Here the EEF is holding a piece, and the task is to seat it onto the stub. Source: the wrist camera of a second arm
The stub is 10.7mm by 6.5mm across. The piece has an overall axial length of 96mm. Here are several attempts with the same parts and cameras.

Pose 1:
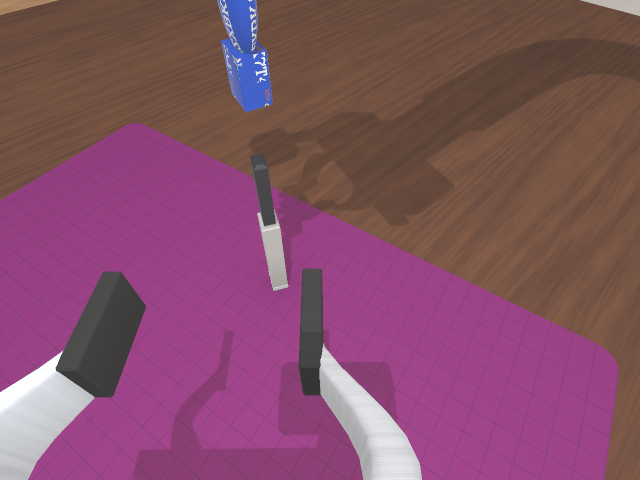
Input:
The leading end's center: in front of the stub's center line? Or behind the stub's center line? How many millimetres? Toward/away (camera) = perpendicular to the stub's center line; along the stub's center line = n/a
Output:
0.2 mm behind

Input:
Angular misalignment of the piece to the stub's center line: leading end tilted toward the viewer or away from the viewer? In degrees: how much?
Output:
0 deg
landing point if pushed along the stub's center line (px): [261, 158]
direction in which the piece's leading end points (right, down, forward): [0.00, 0.61, 0.79]

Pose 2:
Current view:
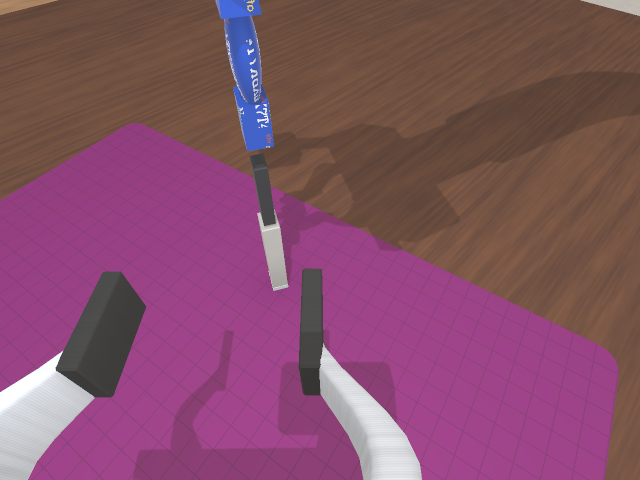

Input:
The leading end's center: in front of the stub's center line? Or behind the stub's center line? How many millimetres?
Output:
1.1 mm in front

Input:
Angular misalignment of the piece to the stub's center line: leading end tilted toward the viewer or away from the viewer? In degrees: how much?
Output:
0 deg
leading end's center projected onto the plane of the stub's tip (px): [261, 160]
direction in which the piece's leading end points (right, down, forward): [0.00, 0.61, 0.79]

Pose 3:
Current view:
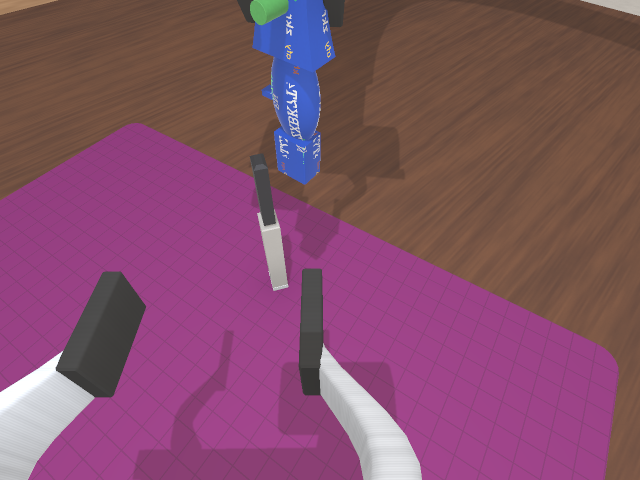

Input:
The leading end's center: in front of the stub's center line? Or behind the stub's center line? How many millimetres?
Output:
10.7 mm in front

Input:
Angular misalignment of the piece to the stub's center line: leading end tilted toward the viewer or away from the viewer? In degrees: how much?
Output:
2 deg away
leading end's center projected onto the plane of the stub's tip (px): [299, 171]
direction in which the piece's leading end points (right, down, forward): [-0.01, 0.59, 0.81]

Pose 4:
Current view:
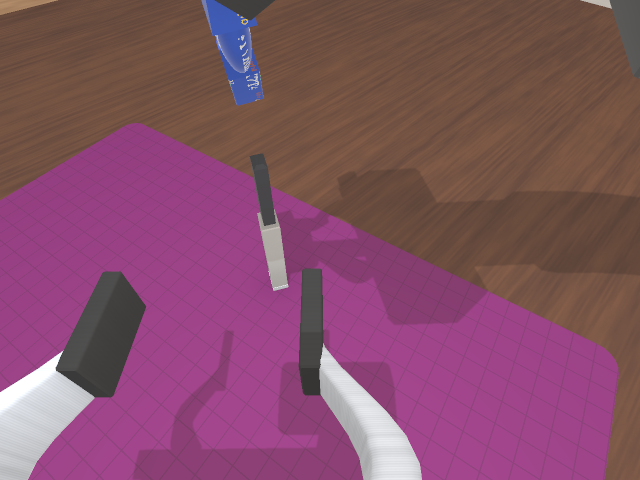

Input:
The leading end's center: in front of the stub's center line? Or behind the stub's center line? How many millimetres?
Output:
10.1 mm behind

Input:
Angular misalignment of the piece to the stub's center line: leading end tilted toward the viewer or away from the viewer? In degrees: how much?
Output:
34 deg away
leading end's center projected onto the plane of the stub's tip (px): [255, 145]
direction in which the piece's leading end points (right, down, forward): [-0.09, 0.07, 0.99]

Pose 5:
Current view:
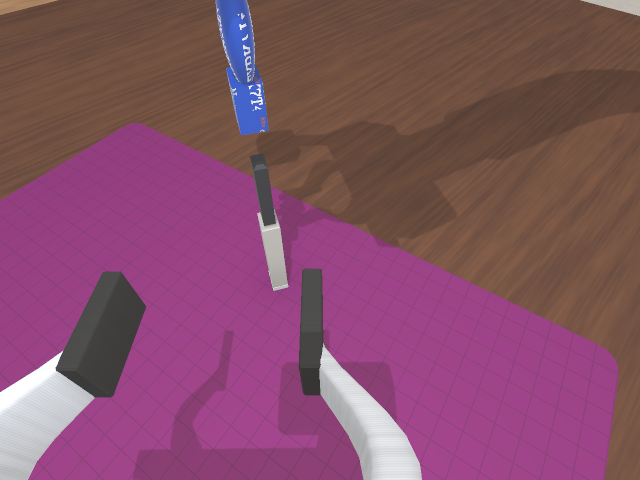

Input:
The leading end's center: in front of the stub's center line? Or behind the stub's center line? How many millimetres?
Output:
0.0 mm

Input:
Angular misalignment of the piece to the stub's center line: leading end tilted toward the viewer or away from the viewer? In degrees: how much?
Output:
0 deg
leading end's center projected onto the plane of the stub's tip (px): [258, 159]
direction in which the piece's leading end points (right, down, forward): [0.00, 0.61, 0.79]
